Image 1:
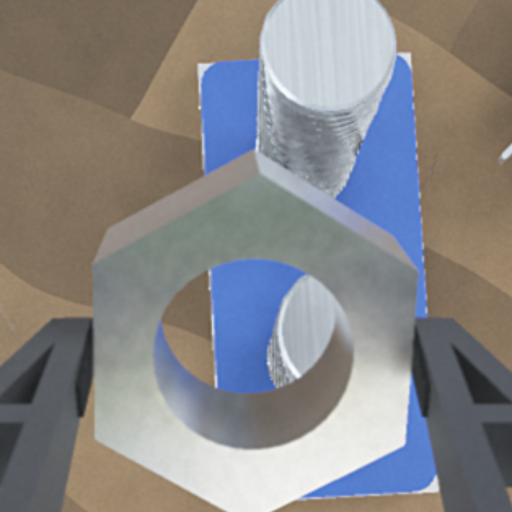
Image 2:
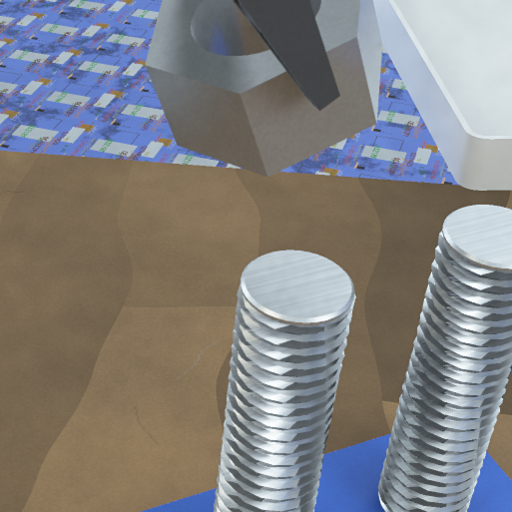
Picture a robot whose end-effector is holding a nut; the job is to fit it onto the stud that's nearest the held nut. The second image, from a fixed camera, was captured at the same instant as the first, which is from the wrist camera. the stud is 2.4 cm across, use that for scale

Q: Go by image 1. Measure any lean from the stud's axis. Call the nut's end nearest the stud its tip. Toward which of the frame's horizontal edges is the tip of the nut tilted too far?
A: Toward the top edge
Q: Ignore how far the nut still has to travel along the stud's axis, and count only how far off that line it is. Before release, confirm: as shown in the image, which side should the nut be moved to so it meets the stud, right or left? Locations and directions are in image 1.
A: Right
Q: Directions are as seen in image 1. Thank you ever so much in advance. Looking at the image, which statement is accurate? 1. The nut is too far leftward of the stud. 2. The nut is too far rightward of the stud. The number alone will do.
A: 1
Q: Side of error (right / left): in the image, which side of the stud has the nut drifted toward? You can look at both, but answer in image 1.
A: Left
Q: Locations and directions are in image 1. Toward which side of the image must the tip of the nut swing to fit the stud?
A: Right
